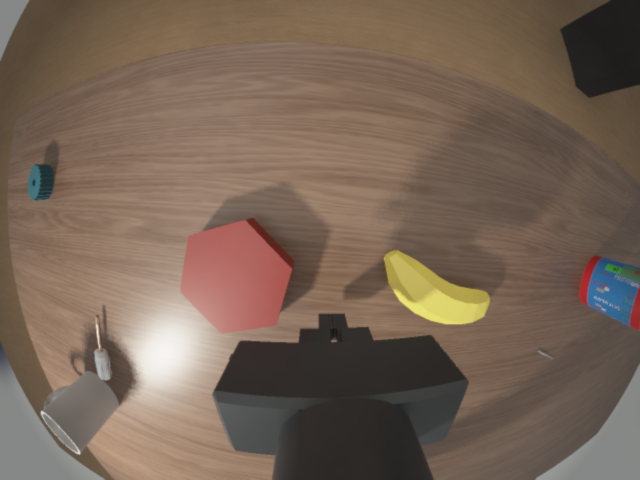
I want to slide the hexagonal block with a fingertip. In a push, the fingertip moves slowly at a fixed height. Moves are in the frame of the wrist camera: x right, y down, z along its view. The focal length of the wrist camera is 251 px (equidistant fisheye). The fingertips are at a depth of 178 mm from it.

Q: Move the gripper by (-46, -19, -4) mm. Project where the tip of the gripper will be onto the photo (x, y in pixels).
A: (267, 294)

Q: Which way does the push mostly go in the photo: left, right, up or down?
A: left

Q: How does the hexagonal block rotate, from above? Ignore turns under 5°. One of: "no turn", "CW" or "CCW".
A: no turn

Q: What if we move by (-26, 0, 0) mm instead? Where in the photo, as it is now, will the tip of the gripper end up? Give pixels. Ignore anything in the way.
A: (295, 319)

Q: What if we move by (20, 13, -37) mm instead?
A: (366, 356)

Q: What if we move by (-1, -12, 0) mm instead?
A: (330, 303)
